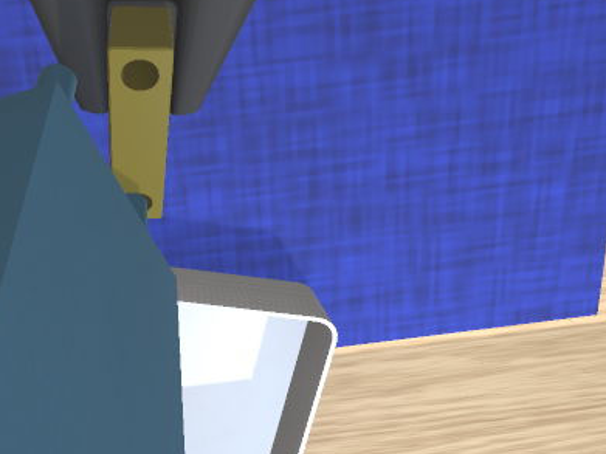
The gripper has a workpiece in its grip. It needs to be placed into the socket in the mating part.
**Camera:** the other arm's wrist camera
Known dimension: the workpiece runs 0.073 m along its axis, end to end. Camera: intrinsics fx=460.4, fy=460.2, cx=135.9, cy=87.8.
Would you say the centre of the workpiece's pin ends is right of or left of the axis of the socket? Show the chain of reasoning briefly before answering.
Tip at (99, 146), socket at (138, 146)
Gap along the axis ≈ 1.7 mm
Pushed straight in, it lands at (99, 140)
Its miss has a component of 39.0 px left
Scale that way ≈ 4.84 px/mm
Offset = 39.0 / 4.84 = 8.1 mm
=> left

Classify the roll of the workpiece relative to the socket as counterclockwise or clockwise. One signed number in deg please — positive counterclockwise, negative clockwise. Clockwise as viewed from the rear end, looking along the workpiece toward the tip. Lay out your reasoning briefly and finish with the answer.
Across its tip, its midline runs from (84, 149) to (114, 142)
Matched to the socket, that would run from (82, 145) to (115, 146)
So it's rolled about 22° counterclockwise
=> 22

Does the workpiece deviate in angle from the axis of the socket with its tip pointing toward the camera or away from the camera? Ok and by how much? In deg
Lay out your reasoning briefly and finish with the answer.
Tip at (99, 146)
30 mm back along its center line: (81, 286)
If it were straight, that would be at (83, 286)
The difference has a component of 0.0 px toward the camera
At about 3.52 px/mm, that's 0.0 / 3.52 = 0.0 mm
Its rear end leans asin(0.0 / 30) = 0° that way
=> 0 deg

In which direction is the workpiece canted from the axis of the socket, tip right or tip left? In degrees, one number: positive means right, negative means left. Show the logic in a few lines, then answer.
Tip at (99, 146)
30 mm back along its center line: (81, 286)
If it were straight, that would be at (83, 286)
The difference has a component of 1.8 px left
At about 6.64 px/mm, that's 1.8 / 6.64 = 0.3 mm
Its rear end leans asin(0.3 / 30) = 1° that way, so its tip points right
=> 1
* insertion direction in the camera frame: [0.02, -0.61, 0.79]
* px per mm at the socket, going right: 4.8
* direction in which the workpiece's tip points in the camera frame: [0.02, -0.61, 0.80]
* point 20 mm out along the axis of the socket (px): (137, 228)
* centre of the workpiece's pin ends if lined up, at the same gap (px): (138, 152)
